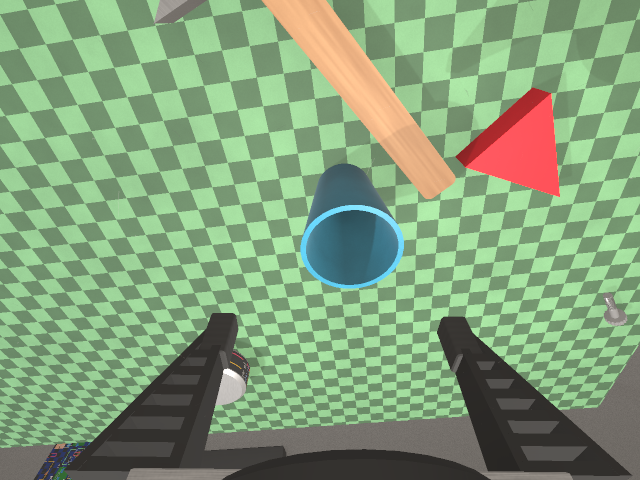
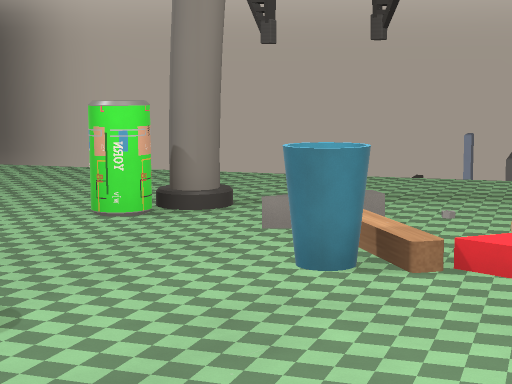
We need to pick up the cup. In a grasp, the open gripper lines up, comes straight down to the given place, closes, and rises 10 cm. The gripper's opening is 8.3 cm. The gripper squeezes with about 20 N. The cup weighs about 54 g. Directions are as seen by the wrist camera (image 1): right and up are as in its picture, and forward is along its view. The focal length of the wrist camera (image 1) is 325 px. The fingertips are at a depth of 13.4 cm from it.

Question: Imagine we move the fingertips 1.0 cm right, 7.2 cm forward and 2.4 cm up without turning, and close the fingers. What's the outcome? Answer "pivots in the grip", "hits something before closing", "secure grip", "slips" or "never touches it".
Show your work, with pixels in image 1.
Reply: Open fingertips: [282, 255] and [413, 257]
Their height above the table: 9.6 cm
Way in: clear.
Between the pads: nothing. They close 0.5 cm short of it.
Answer: never touches it
